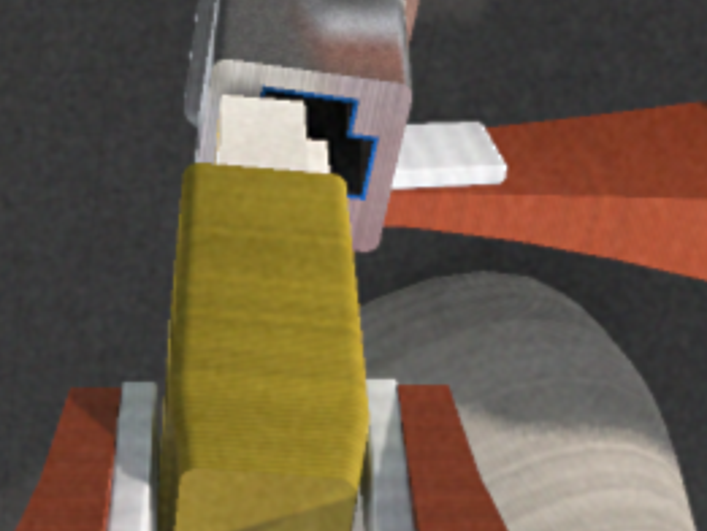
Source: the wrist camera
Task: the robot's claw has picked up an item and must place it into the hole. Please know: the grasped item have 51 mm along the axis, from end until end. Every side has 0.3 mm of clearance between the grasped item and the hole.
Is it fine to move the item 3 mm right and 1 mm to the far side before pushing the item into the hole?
Not yet. Swing the item's rear end 6.7° to the far side, pivoting on its tip. Twist it 2.7° clockwise, as seen from its rear end. Then make that move, and guide it straight in.
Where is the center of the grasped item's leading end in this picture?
(255,161)
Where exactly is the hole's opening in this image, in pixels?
(298,158)
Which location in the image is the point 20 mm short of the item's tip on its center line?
(256,286)
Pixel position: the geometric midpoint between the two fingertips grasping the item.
(259,428)
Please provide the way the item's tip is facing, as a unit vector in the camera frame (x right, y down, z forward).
[0.00, -0.48, 0.88]
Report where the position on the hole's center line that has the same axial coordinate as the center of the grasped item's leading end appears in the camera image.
(297,168)
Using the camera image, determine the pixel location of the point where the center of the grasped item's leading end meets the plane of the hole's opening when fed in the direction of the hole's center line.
(256,152)
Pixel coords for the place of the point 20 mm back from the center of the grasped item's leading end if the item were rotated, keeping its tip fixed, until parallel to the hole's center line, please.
(248,313)
